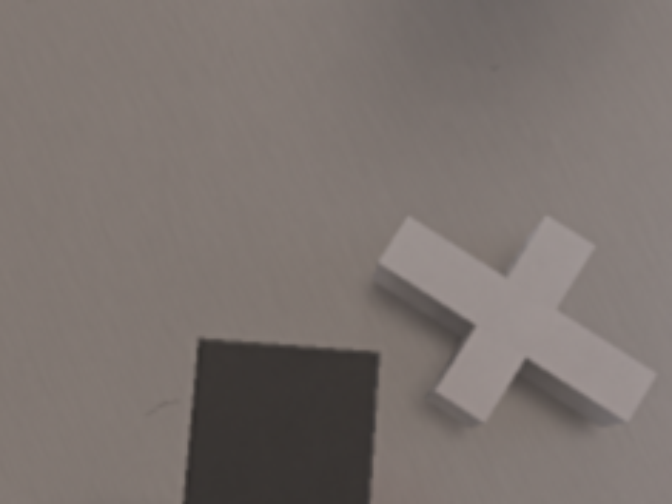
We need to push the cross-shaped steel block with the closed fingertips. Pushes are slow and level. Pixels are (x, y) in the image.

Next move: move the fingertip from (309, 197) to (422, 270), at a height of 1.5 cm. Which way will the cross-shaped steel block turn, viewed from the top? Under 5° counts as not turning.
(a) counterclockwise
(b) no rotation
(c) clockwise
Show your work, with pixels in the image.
In the image, it goes mostly right.
The center of mass is at (507, 324).
The push's line passes through the center of mass.
Pushing right, through the center of mass, slides it with almost no turn.
Answer: b
